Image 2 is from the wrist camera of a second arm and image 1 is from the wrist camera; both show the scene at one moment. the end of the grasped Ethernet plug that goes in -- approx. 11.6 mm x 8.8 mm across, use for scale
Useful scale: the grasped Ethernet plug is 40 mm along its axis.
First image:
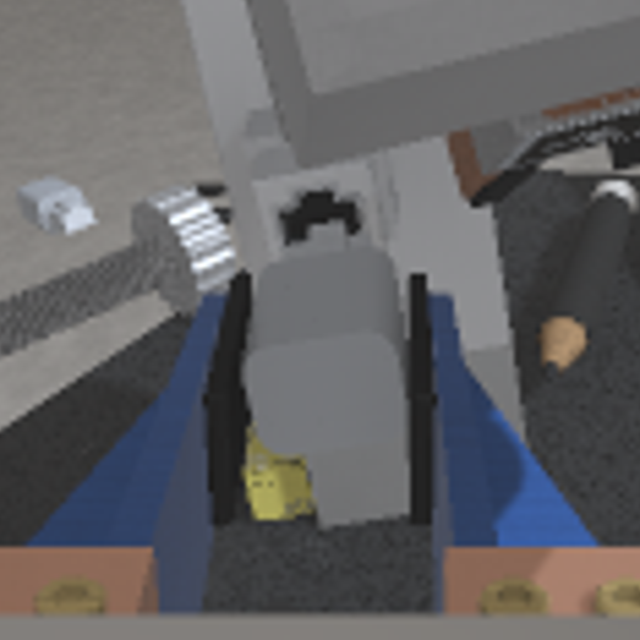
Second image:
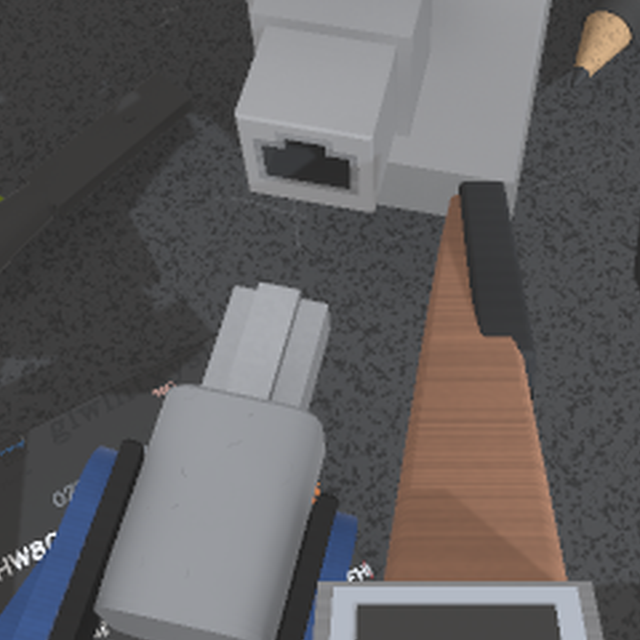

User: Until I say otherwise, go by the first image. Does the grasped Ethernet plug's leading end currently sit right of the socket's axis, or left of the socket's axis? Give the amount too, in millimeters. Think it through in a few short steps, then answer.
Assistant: Tip at [334, 258], socket at [321, 226]
Gap along the axis ≈ 23.3 mm
Pushed straight in, it lands at [336, 201]
Its miss has a component of 13.9 px right
Scale that way ≈ 6.44 px/mm
Offset = 13.9 / 6.44 = 2.2 mm
Answer: Right, 2.2 mm
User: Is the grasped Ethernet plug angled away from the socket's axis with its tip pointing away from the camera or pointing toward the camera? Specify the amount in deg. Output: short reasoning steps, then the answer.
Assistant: Tip at [334, 258]
30 mm back along its center line: [328, 355]
If it were straight, that would be at [331, 355]
The difference has a component of 0.8 px away from the camera
At about 7.46 px/mm, that's 0.8 / 7.46 = 0.1 mm
Its back end leans asin(0.1 / 30) = 0° that way
Answer: 0°
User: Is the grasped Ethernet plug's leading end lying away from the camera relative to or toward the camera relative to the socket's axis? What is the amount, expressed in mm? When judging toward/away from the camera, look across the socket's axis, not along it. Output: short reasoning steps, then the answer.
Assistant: The first image: tip at [334, 258], socket at [321, 226]
The second image: tip at [283, 306], socket at [307, 167]
Let g be the gap along the axis, d the offset away from the first image's camera, and s the offset to the right in the first image
s ≈ 2.2 mm
In the first image it looks 4.4 mm out along the axis: 0.36 g + 0.93 d - 0.01 s = 4.4
In the second image it looks 17.1 mm out along the axis: 0.83 g + 0.55 d = 17.1
Solving: g = 23.5 mm, d = -4.3 mm
Answer: Toward, 4.3 mm
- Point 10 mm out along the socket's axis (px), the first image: [319, 250]
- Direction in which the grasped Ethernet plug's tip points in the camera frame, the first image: [-0.01, -0.47, 0.88]
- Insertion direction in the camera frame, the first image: [-0.02, -0.47, 0.88]
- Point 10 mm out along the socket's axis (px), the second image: [288, 228]
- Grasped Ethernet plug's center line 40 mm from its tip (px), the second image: [183, 636]
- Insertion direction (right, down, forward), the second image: [0.20, -0.85, 0.49]
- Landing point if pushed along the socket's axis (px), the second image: [327, 155]
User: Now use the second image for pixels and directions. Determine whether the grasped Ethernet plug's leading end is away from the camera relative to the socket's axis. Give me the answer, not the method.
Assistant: No
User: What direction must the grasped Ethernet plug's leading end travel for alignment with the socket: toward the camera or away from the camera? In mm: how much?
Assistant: Away, 4.2 mm
